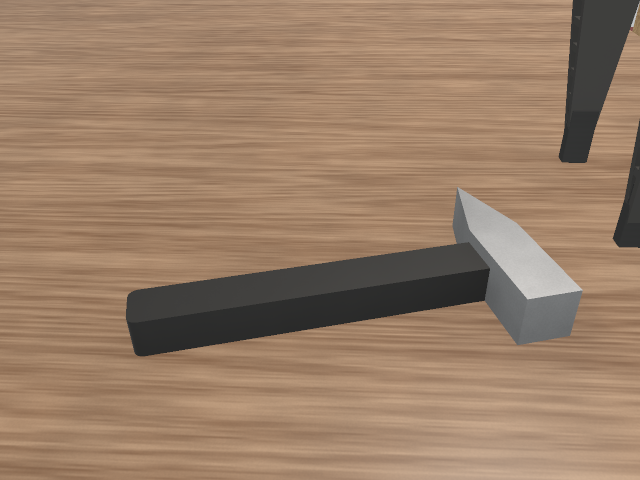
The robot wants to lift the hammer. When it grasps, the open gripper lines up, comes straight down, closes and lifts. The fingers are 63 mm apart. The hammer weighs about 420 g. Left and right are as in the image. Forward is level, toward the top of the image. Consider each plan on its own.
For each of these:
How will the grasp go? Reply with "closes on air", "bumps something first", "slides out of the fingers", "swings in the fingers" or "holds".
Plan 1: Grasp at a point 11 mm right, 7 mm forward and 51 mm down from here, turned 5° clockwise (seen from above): closes on air
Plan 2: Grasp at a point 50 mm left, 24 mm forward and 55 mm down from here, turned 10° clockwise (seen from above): bumps something first
